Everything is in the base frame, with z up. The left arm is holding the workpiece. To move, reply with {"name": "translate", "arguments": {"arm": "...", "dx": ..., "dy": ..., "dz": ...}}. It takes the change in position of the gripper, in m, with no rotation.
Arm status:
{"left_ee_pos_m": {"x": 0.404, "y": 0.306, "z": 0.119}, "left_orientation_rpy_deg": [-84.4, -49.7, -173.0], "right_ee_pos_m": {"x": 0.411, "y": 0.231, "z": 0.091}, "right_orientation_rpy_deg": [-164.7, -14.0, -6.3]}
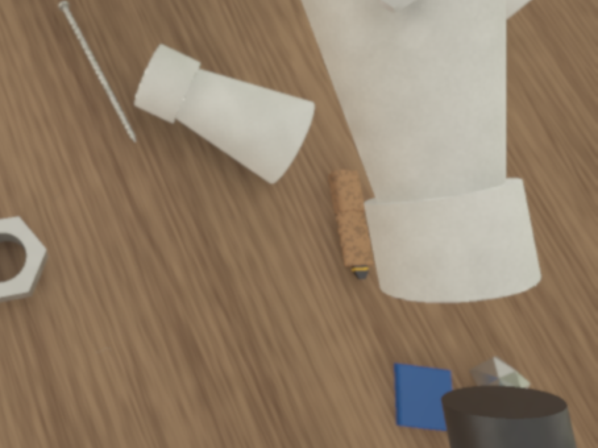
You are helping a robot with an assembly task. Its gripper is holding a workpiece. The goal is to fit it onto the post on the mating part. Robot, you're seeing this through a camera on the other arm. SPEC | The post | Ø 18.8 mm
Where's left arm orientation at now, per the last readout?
[-84.4, -49.7, -173.0]
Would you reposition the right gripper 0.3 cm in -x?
{"name": "translate", "arguments": {"arm": "right", "dx": -0.003, "dy": 0.000, "dz": 0.000}}
